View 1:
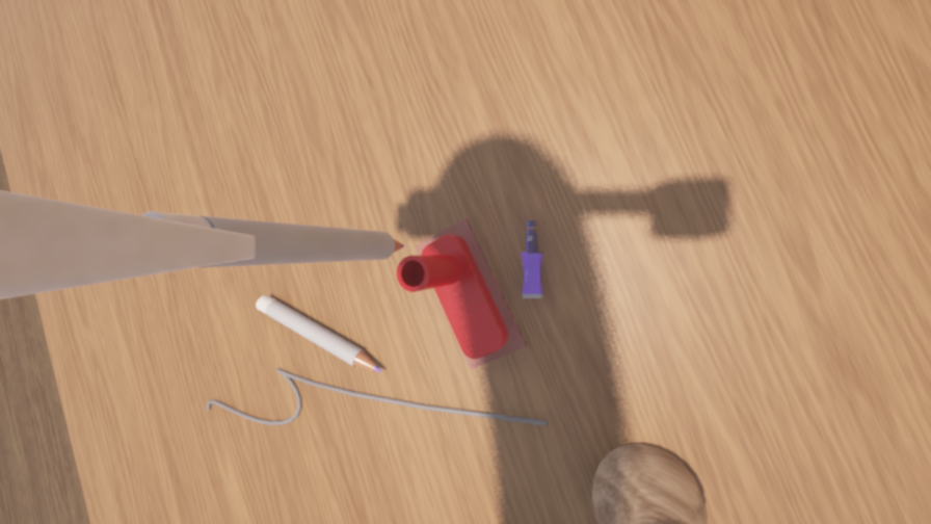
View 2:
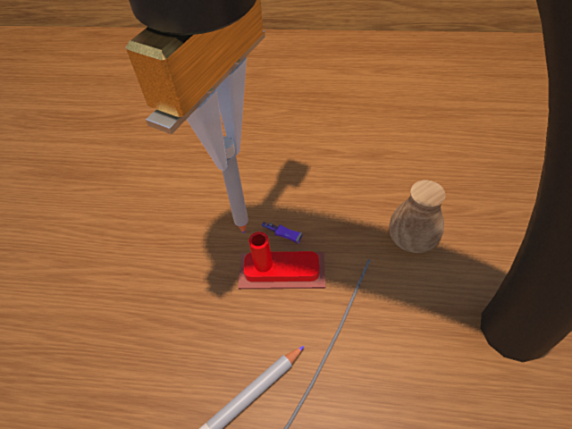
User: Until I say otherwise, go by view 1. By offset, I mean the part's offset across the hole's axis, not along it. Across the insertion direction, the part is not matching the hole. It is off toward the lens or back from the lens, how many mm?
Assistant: Back from the lens, 1.6 mm.
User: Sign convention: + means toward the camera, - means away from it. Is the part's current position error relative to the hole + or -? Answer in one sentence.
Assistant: The error is -.
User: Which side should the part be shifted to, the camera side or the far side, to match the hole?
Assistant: The camera side, 1.6 mm.
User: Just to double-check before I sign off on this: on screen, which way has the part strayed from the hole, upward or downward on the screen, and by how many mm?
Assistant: Upward, 15.9 mm
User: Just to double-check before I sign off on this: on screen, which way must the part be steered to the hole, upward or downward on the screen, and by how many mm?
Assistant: Downward, 15.9 mm
